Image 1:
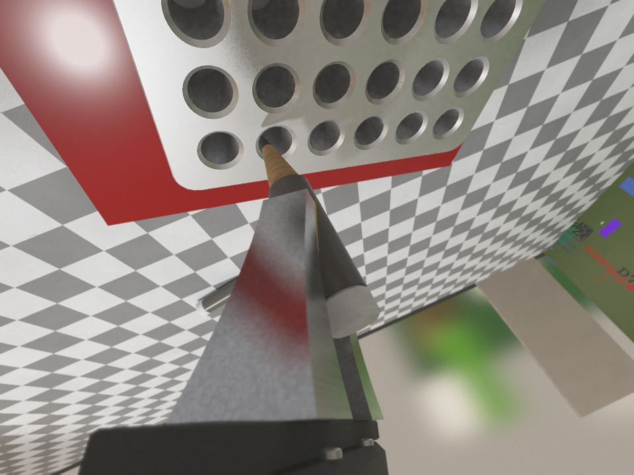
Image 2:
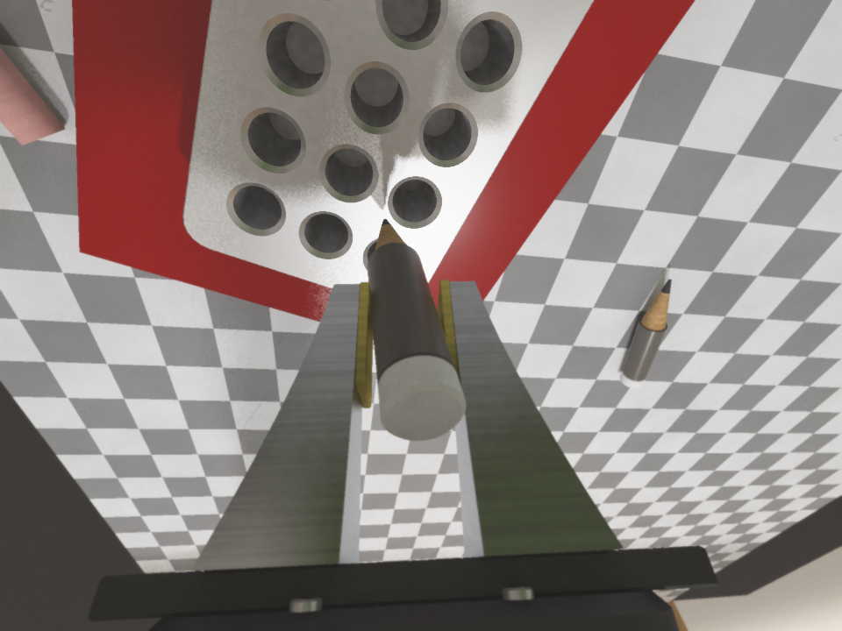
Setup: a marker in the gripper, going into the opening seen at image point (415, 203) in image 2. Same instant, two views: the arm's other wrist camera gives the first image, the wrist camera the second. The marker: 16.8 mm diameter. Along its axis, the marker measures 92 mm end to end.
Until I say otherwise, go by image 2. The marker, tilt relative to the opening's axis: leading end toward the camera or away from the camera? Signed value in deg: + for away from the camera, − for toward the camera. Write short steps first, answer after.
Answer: If it were straight, the marker would be seen about 25° from end-on
It's seen about 24° from end-on
Its rear end leans 25 - 24 = 1° toward the camera, so its leading end points away from the camera
Final answer: 1

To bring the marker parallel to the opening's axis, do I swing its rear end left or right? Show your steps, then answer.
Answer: Leading end at (385, 220)
50 mm back along its center line: (399, 294)
If it were straight, that would be at (389, 298)
The difference has a component of 10.8 px right
At about 3.61 px/mm, that's 10.8 / 3.61 = 3.0 mm
Its rear end leans asin(3.0 / 50) = 3° that way, so its leading end points left
Final answer: Left

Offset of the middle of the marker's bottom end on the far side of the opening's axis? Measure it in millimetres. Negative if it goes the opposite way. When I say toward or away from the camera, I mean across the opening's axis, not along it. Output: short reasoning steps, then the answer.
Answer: Image 2: leading end at (385, 220), opening at (415, 203)
Image 1: leading end at (261, 137), opening at (276, 144)
Let g be the gap along the axis, d the offset away from image 2's camera, and s the offset to the right in image 2
s ≈ -12.2 mm
In image 2 it looks 3.7 mm out along the axis: 0.39 g + 0.92 d + 0.09 s = 3.7
In image 1 it looks -5.7 mm out along the axis: 0.61 g + 0.13 d + 0.79 s = -5.7
Solving: g = 5.9 mm, d = 2.7 mm
Final answer: 2.7
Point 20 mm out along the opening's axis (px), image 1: (289, 170)
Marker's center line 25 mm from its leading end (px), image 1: (280, 173)
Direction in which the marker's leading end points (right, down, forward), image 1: [-0.39, -0.77, 0.51]
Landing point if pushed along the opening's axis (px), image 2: (384, 214)
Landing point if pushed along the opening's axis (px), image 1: (258, 129)

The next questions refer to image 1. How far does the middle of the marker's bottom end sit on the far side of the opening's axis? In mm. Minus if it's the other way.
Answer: -11.5
